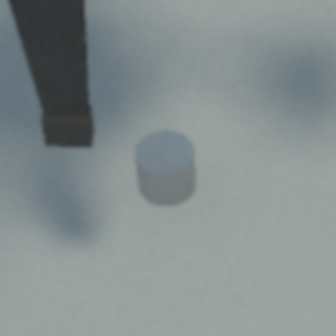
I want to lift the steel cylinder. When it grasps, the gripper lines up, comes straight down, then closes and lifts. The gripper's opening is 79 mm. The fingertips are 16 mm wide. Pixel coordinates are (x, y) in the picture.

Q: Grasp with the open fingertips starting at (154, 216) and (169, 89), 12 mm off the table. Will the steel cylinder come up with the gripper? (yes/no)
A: yes
